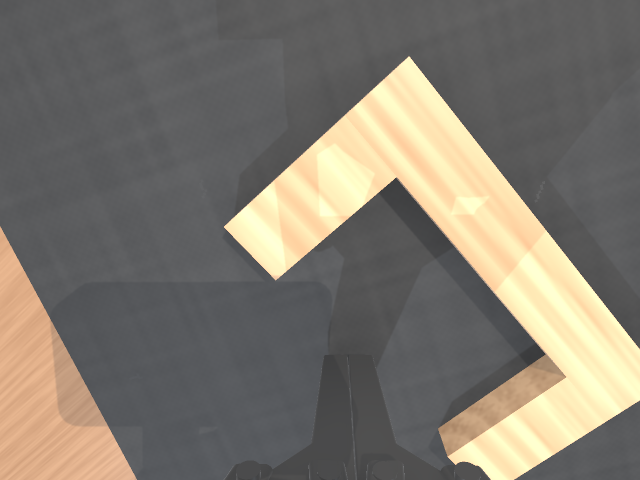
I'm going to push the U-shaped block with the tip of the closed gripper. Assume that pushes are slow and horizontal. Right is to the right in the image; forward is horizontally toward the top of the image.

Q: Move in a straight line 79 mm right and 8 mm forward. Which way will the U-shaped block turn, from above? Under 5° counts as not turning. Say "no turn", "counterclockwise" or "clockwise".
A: counterclockwise

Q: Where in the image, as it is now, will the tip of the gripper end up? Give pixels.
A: (627, 355)

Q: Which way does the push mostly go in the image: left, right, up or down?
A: right

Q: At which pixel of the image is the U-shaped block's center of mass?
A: (470, 281)
